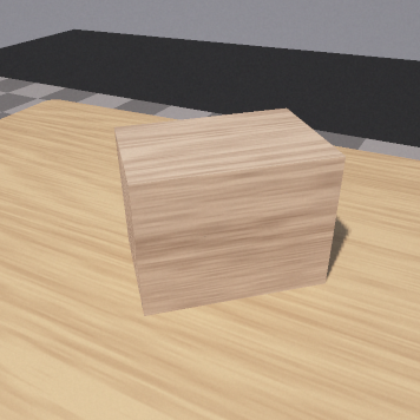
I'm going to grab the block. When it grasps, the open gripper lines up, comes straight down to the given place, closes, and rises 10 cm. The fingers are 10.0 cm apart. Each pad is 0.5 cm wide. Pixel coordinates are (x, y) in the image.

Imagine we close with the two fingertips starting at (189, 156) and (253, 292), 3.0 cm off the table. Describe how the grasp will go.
It's held firmly, and lifts cleanly.
